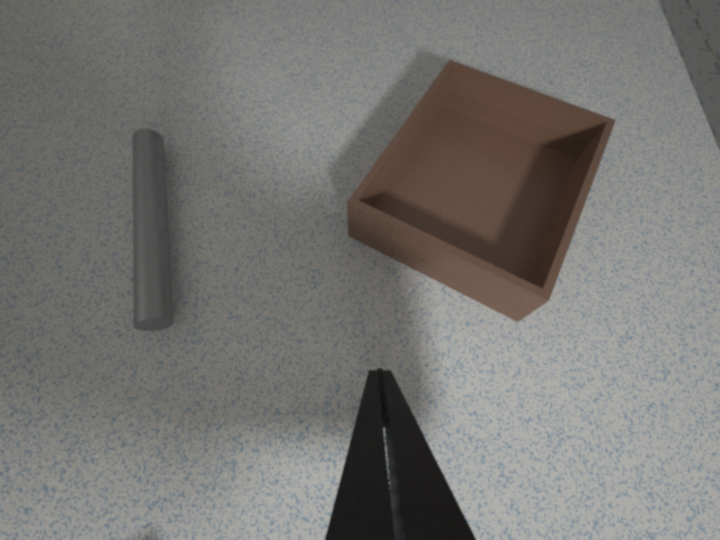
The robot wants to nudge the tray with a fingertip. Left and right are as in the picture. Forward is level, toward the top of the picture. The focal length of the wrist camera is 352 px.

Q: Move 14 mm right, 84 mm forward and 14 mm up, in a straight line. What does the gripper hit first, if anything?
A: The tray

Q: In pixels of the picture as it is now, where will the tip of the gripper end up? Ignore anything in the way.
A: [403, 207]

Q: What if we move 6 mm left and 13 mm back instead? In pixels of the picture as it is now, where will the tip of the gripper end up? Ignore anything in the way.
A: [366, 409]

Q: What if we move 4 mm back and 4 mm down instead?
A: [378, 388]
